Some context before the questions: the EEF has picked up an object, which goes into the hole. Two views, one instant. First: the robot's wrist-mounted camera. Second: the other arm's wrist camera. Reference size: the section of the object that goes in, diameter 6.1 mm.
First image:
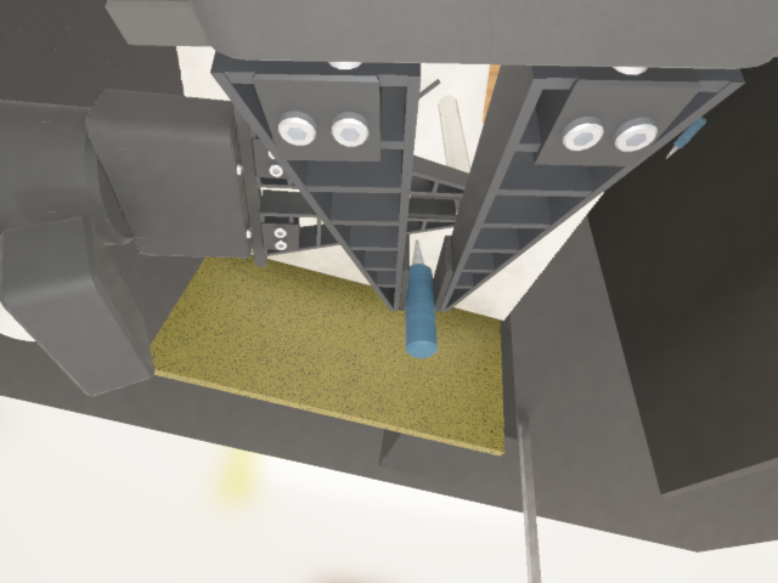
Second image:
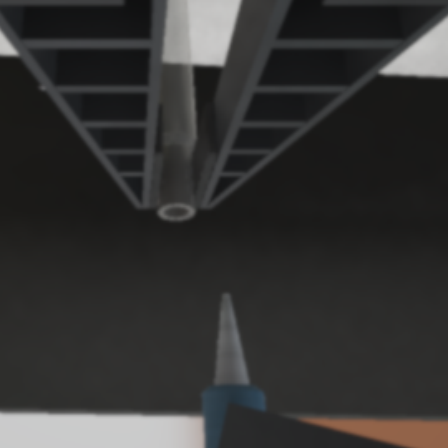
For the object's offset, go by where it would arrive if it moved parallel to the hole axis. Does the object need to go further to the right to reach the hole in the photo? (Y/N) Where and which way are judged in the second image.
N

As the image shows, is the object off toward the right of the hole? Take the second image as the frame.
Yes

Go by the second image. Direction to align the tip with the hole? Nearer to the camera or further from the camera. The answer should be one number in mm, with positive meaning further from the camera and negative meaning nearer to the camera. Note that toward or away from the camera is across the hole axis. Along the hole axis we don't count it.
25

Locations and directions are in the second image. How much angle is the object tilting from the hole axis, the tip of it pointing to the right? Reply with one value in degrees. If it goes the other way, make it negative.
1

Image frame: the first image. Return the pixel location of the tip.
x=417, y=240

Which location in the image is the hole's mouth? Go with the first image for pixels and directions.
x=466, y=213

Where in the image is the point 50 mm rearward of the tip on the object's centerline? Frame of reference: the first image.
x=421, y=346

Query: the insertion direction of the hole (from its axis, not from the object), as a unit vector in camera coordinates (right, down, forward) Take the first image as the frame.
[0.01, -0.77, 0.63]

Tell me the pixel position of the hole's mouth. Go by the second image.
x=176, y=212

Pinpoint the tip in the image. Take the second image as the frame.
x=225, y=294

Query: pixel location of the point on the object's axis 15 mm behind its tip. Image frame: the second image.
x=231, y=377

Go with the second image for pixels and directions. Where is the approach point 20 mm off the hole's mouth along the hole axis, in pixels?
x=179, y=288

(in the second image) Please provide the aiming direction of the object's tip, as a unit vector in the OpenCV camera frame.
[0.01, -0.88, 0.48]

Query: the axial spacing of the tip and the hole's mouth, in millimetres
30 mm

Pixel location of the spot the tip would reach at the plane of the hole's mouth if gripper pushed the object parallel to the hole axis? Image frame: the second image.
x=214, y=158

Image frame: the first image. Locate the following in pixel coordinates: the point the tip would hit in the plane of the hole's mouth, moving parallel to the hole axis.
x=414, y=195

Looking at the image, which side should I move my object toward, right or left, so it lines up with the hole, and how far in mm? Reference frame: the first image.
Right, 23 mm
